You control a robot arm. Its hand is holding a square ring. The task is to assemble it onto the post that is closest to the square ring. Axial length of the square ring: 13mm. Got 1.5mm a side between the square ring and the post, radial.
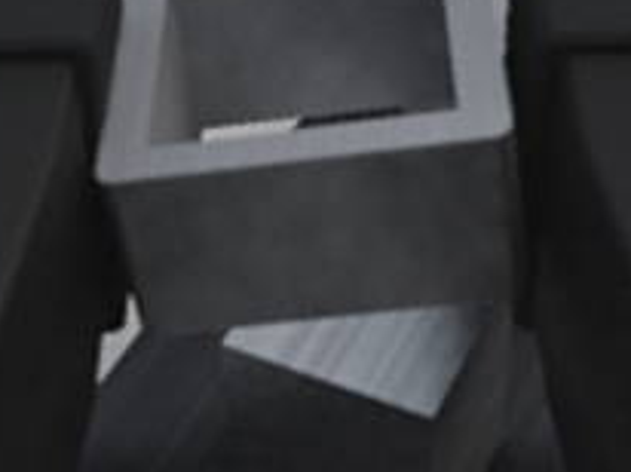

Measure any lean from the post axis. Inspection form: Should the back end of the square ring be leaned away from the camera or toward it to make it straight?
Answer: The back end should be leaned 2° toward the camera.
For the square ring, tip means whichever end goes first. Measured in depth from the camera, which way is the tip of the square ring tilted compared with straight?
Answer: Toward the camera
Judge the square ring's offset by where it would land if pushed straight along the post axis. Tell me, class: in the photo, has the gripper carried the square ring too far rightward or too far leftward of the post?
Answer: It has carried it too far leftward.
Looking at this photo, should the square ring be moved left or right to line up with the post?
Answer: It should be moved right.
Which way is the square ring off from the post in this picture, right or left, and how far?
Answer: Left, 2.9 mm
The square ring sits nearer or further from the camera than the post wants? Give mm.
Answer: Further, 0.7 mm.
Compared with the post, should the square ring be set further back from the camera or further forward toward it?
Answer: Further forward
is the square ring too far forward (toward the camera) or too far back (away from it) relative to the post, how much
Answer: too far back, 0.7 mm
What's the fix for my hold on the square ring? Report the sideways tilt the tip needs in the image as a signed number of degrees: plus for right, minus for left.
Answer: -8°
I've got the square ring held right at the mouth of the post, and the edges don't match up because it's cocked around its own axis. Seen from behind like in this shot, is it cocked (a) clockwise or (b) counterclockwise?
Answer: b
